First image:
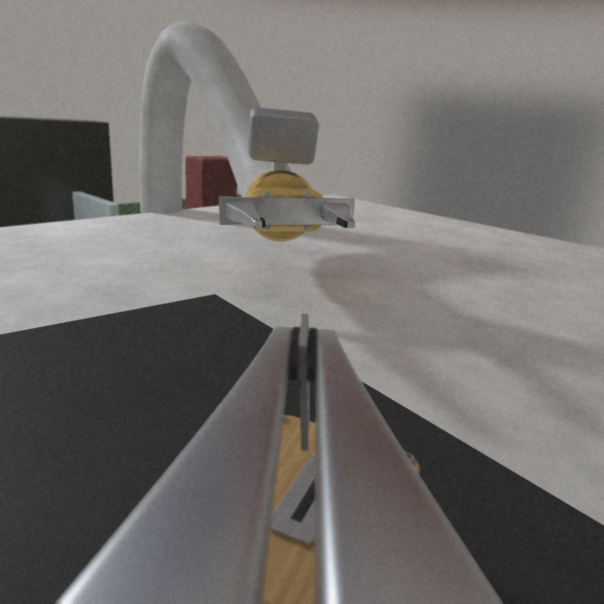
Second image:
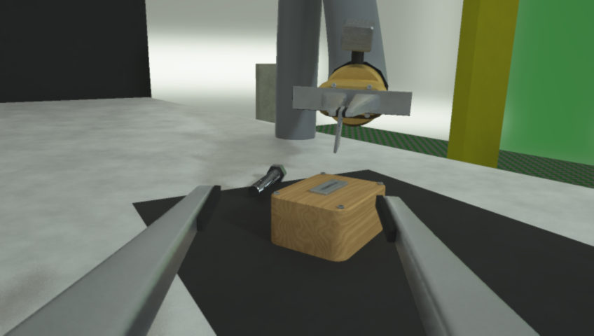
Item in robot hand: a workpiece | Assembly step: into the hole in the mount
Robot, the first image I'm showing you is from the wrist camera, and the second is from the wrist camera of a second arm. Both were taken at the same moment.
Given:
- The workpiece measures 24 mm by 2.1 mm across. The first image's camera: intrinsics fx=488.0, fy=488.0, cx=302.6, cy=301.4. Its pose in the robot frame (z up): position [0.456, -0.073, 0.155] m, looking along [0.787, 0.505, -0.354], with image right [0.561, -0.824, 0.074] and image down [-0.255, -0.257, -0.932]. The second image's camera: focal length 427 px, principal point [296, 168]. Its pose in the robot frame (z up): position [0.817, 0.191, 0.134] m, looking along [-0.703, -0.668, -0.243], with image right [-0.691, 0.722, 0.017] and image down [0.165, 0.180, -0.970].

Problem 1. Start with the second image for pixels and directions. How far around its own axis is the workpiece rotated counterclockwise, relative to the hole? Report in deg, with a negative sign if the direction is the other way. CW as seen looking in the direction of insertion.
22
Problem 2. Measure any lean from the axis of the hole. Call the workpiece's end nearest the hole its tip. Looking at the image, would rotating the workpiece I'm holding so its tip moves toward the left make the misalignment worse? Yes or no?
Yes
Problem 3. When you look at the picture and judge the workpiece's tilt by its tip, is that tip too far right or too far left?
The tip is too far left.
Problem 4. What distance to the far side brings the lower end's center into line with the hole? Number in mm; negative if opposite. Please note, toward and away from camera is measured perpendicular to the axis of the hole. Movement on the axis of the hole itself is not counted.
-3
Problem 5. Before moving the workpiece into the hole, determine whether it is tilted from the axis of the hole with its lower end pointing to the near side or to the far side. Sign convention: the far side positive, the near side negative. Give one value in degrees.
3
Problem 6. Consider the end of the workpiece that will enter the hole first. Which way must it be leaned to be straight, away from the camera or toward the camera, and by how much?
Toward the camera, 3°
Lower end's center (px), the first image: [305, 427]
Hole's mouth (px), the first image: [311, 493]
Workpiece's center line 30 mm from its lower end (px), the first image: [304, 334]
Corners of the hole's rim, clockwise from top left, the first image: [320, 468], [330, 471], [301, 522], [290, 518]
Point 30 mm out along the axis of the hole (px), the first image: [319, 415]
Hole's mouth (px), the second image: [329, 185]
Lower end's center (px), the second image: [336, 149]
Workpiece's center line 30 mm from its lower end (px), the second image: [341, 110]
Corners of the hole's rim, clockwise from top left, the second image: [319, 189], [334, 181], [339, 182], [323, 189]
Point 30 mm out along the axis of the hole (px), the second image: [330, 147]
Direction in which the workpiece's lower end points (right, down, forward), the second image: [-0.10, 0.95, 0.29]
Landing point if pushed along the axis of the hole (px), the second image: [335, 184]
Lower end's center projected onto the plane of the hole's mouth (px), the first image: [299, 500]
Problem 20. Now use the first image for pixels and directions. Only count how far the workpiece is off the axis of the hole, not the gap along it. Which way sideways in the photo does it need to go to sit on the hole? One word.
right
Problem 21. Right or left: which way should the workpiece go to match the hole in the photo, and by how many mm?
Right, 4 mm
